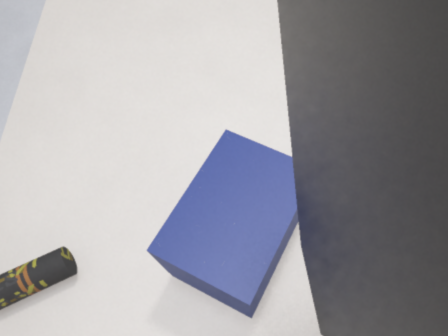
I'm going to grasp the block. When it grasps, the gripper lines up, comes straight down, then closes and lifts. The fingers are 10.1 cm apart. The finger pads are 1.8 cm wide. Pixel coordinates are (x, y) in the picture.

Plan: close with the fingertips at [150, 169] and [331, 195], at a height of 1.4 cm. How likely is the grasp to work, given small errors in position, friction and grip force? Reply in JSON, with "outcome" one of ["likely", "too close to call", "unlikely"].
{"outcome": "likely"}
